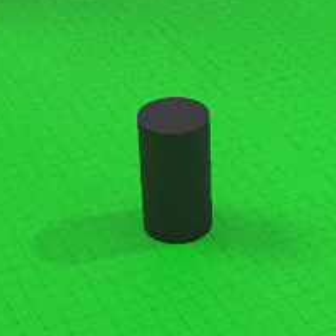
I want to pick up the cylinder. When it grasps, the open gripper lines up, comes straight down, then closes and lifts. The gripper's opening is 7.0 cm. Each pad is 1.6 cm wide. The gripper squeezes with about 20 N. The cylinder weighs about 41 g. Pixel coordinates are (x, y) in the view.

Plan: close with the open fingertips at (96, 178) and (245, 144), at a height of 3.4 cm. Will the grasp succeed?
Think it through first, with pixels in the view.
Way in: clear.
The fingers overlap it by 2.4 cm from their tips.
Width at the pads: 3.0 cm
Once gripped, the pads press on it head-on.
Weight: about 41 g
Center of mass: (175, 170), 0.1 cm horizontally from the middle of where it's gripped
The pads can hold that.
Answer: Yes.
